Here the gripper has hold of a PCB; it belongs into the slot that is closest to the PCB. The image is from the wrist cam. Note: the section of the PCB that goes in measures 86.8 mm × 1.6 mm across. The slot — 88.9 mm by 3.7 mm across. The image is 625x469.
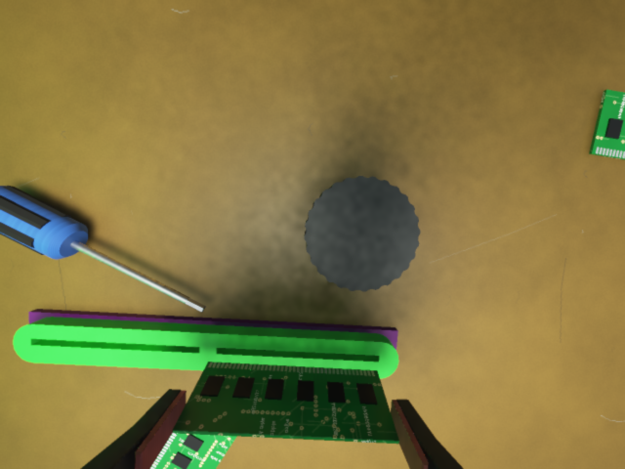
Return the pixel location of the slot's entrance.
(298, 354)
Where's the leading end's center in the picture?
(293, 367)
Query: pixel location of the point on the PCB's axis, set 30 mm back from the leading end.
(288, 423)
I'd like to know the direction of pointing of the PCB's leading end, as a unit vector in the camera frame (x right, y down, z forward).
[0.00, -0.27, 0.96]
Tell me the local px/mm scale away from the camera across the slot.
1.8
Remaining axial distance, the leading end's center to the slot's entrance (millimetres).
8.2 mm
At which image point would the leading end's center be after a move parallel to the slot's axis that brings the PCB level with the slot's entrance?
(294, 358)
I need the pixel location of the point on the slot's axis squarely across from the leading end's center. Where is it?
(297, 363)
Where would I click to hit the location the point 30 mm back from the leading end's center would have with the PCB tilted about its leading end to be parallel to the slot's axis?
(289, 411)
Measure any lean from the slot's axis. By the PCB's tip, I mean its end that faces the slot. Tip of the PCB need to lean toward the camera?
No
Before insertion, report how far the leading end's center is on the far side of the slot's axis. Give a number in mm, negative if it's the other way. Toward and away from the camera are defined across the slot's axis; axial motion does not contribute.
+2.0
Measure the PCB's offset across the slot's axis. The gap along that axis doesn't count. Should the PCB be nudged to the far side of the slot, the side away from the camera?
No
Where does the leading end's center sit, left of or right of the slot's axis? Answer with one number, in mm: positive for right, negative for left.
-2.3
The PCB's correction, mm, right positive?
2.3 mm
